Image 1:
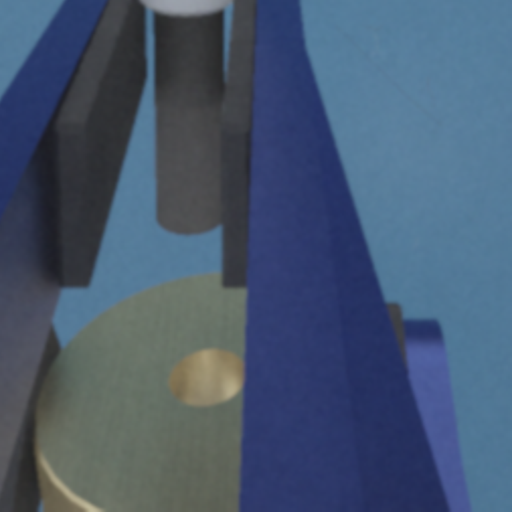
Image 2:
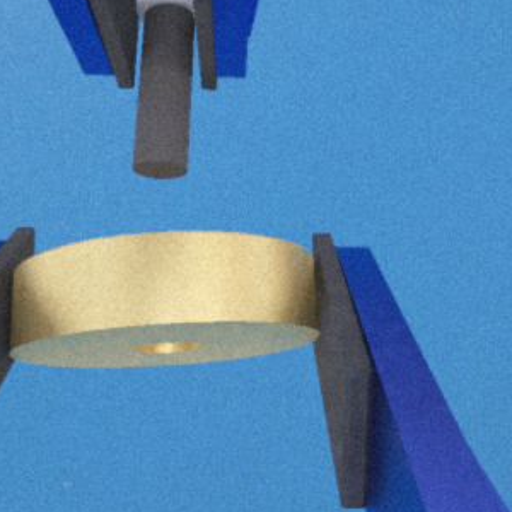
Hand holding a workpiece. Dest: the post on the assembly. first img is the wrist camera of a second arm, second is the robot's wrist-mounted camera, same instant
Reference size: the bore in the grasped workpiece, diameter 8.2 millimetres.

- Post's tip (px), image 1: [190, 215]
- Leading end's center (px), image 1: [207, 376]
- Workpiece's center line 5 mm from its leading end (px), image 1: [212, 419]
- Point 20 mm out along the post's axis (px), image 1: [192, 383]
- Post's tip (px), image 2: [160, 170]
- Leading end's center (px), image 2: [165, 269]
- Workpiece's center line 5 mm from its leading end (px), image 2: [167, 311]
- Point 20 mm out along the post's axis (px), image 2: [150, 320]
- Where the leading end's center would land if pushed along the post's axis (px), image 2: [172, 156]
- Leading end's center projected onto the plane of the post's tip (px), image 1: [206, 245]
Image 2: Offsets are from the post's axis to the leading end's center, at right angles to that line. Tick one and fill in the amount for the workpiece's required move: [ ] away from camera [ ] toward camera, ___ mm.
Away from camera, 5.8 mm
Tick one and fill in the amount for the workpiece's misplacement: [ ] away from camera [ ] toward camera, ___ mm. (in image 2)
Toward camera, 5.8 mm
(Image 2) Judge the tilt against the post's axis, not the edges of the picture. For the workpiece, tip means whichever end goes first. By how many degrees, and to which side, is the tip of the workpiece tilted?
5° to the left
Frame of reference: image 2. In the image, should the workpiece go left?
Yes
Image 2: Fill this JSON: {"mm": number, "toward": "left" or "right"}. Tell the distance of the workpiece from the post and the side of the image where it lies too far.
{"mm": 1.6, "toward": "right"}
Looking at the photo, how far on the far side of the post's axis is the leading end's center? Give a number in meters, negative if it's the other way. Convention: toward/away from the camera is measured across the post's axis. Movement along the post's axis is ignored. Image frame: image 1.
-0.0058
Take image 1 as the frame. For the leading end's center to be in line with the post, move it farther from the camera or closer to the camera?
Farther
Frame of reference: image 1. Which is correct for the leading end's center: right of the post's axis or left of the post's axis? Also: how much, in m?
Right, 0.0017 m
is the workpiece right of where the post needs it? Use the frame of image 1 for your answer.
yes
